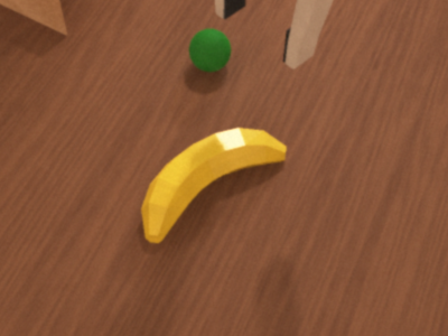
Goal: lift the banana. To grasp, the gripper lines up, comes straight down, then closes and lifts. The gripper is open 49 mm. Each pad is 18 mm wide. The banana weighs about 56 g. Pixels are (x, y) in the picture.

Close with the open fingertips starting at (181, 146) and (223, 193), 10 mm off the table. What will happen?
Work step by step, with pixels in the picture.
Way in: clear.
The fingers overlap it by 17 mm from their tips.
Width at the pads: 32 mm
Once gripped, the pads press on it head-on.
Weight: about 56 g
Center of mass: (205, 170), 5 mm horizontally from the middle of where it's gripped
The pads can hold that.
Answer: It's held firmly, and lifts cleanly.
